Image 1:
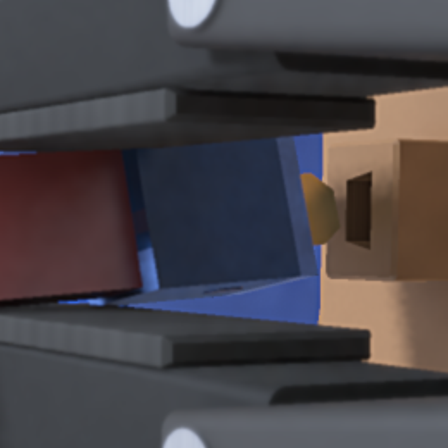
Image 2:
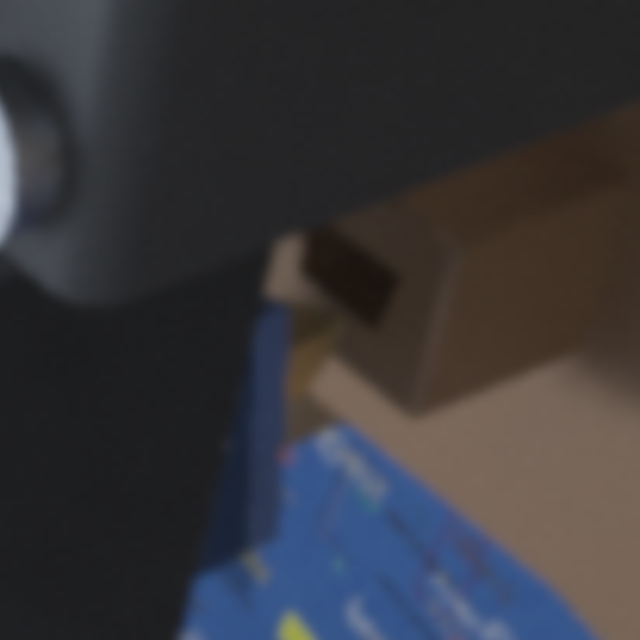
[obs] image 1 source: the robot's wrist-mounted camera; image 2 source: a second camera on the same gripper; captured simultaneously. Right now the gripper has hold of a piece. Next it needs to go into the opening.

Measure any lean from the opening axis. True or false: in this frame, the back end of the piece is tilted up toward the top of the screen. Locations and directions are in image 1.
False
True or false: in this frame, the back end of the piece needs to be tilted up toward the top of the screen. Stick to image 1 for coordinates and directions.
True
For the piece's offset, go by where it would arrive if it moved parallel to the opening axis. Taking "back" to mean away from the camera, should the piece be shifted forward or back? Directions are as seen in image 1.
forward
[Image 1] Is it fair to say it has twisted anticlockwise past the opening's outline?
Yes
